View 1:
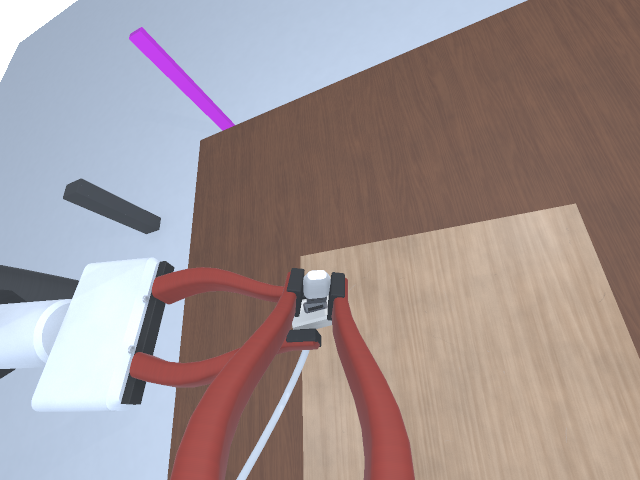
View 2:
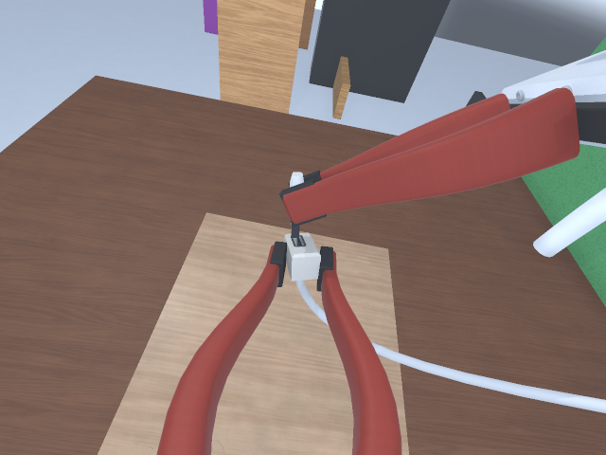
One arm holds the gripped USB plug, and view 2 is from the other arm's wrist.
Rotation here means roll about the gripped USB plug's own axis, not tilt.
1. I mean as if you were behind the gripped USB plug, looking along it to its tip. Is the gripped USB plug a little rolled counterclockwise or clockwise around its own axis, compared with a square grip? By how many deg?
counterclockwise, 12°
